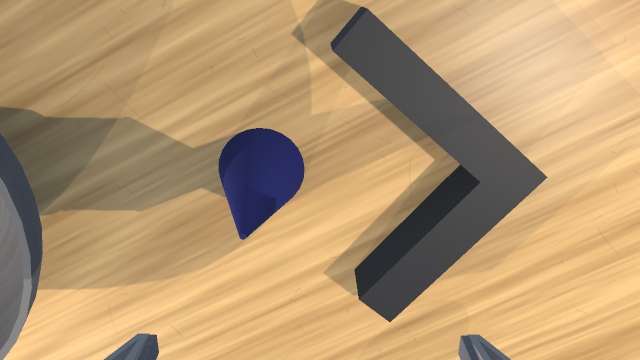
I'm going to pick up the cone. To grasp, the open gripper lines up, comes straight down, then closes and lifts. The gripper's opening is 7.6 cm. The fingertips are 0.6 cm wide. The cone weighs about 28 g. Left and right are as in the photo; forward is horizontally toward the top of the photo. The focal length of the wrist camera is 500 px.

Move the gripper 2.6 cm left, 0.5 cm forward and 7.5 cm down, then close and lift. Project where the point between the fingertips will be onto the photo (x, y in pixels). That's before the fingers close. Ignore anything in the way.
(243, 206)

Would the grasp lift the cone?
Yes
